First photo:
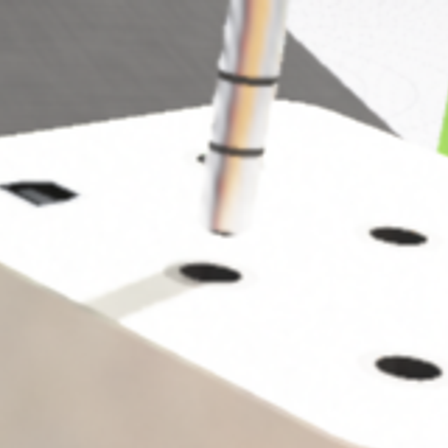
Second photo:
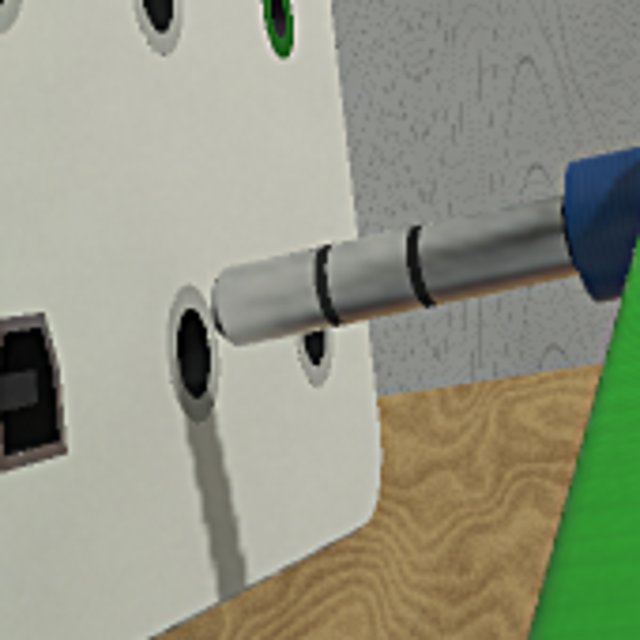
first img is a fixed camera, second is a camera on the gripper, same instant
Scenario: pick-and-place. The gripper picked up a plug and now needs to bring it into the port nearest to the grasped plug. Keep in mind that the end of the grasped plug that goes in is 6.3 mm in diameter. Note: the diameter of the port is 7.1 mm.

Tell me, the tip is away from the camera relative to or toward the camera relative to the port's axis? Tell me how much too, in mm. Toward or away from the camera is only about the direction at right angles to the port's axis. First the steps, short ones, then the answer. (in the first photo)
The first photo: tip at (222, 232), port at (210, 273)
The second photo: tip at (222, 309), port at (193, 353)
Let g be the gap along the axis, d the offset away from the first photo's camera, and s the offset to the right in the first photo
s ≈ 0.6 mm
In the first photo it looks 4.6 mm out along the axis: 0.95 g + 0.33 d = 4.6
In the second photo it looks -3.0 mm across the axis (down is positive): -0.69 d - 0.72 s = -3.0
Solving: g = 3.5 mm, d = 3.7 mm
=> 3.7 mm away
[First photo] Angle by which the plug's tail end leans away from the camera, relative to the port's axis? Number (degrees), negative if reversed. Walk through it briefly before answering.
If it were straight, the plug would be seen about 72° from end-on
It's seen about 76° from end-on
Its tail end leans 76 - 72 = 4° away from the camera, so its tip points toward the camera
=> +4
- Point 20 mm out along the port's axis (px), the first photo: (238, 91)
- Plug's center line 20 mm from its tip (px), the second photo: (463, 257)
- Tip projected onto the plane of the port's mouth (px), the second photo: (179, 316)
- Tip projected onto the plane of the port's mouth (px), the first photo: (218, 263)
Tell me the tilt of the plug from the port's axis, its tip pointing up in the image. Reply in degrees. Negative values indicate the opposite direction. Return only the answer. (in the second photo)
-3
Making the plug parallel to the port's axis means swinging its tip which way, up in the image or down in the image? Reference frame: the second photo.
Up
